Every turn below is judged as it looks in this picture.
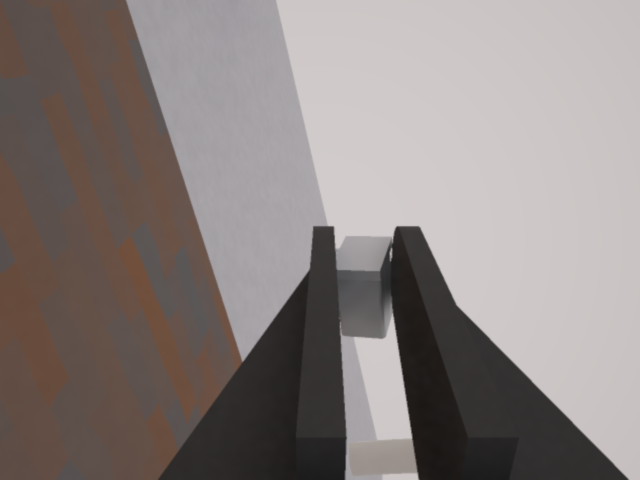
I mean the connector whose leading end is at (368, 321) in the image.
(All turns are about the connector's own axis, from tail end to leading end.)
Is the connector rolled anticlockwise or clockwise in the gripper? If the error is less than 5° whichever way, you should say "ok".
Clockwise
